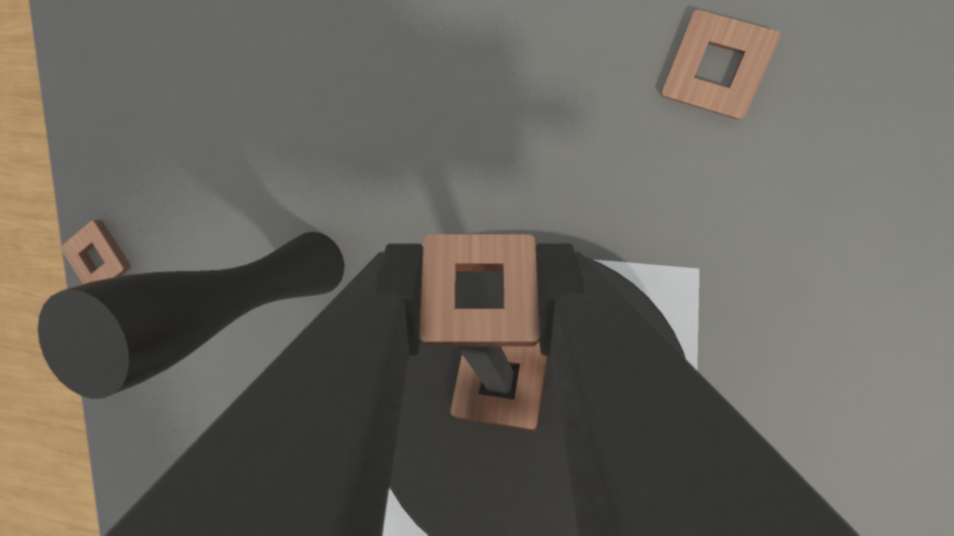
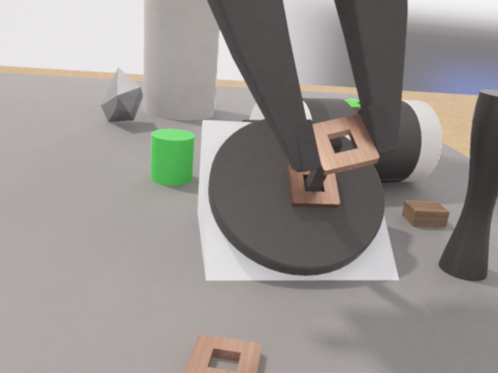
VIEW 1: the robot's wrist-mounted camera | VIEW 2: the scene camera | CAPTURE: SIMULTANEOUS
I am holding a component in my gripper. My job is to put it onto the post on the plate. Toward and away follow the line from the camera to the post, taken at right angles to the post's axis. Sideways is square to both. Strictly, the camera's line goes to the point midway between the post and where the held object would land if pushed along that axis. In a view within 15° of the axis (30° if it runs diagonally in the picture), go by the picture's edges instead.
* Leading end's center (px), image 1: (479, 292)
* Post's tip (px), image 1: (475, 338)
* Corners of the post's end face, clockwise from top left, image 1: (466, 325), (489, 328), (485, 351), (461, 348)
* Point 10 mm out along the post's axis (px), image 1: (466, 322)
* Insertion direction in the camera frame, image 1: [0.18, 0.43, 0.89]
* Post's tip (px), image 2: (334, 139)
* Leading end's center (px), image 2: (341, 147)
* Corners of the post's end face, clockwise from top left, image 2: (328, 134), (339, 134), (341, 144), (330, 143)
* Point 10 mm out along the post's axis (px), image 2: (341, 125)
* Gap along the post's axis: 5.7 mm
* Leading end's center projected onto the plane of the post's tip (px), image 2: (337, 154)
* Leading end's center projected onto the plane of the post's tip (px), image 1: (483, 302)

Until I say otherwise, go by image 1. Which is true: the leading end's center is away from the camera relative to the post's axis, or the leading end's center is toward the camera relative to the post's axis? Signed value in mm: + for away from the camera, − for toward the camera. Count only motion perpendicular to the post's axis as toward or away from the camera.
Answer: 6.6

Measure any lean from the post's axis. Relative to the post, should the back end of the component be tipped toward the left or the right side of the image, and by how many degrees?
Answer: Toward the left side, 9 degrees

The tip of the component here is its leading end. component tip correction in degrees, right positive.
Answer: 9

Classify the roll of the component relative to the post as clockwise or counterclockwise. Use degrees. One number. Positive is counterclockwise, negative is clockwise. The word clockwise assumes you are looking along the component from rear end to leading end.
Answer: 11

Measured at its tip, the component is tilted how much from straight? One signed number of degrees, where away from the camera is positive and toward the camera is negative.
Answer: +6°

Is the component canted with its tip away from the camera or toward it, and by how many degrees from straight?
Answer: Tip away from the camera, 6°
